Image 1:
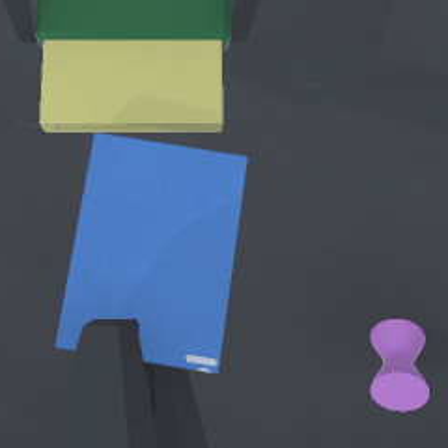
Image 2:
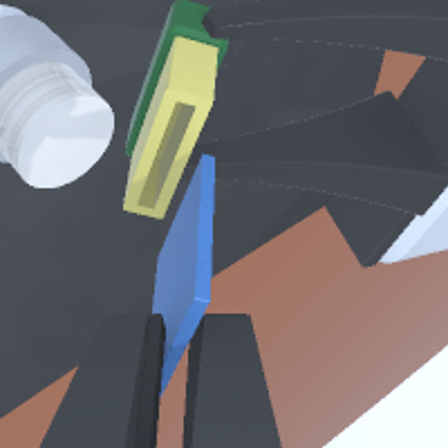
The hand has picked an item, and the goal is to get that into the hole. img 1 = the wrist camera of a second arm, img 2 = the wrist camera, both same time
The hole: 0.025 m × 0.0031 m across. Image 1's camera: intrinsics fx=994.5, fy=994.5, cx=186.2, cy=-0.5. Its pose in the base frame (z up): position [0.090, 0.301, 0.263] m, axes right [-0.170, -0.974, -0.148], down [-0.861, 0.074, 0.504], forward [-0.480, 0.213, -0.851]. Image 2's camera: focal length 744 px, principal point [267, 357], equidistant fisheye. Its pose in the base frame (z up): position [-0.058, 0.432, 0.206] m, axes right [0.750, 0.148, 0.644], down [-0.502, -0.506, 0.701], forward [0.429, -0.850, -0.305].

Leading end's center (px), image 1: [171, 144]
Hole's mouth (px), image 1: [132, 127]
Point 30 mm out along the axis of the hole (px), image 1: [128, 321]
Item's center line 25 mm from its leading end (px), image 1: [144, 310]
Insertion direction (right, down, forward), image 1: [0.00, -0.95, 0.33]
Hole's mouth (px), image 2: [164, 159]
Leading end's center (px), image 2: [184, 209]
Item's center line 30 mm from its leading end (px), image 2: [174, 345]
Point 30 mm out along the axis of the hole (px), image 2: [144, 310]
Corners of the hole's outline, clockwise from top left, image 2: [176, 101], [196, 106], [153, 209], [136, 205]
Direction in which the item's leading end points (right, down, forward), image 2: [-0.03, -0.77, 0.64]
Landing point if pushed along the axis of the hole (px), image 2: [186, 192]
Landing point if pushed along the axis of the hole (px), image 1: [171, 120]

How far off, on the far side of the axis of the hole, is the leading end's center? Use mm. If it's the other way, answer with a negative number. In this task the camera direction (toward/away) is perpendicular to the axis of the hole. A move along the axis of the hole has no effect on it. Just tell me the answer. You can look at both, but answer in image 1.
-6.0

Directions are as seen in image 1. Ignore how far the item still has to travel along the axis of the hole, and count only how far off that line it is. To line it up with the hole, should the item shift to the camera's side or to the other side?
the other side

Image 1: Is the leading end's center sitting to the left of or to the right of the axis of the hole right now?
Right

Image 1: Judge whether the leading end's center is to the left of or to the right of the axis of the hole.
Right

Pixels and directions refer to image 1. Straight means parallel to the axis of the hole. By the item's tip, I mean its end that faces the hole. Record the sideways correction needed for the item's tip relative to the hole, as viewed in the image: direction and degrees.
Left, 9°

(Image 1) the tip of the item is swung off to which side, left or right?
right

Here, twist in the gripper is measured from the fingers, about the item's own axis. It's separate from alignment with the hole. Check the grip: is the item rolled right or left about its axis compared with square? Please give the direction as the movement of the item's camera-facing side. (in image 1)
Right

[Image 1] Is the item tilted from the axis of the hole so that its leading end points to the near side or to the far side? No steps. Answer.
Near side

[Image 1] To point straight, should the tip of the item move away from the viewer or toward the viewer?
away

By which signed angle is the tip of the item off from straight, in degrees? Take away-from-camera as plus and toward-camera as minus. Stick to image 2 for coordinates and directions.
+9°
